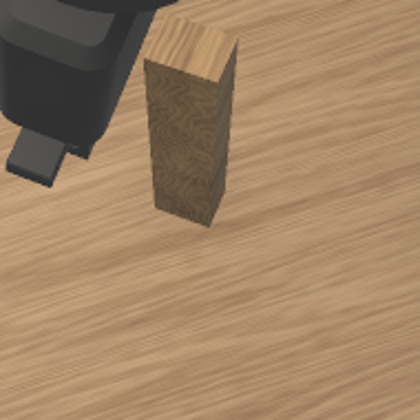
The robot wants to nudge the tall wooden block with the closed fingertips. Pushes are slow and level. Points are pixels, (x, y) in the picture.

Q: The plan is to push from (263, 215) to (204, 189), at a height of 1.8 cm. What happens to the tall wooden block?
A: It slides along with almost no turn.

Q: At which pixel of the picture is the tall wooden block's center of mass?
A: (190, 135)

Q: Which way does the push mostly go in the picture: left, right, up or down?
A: left
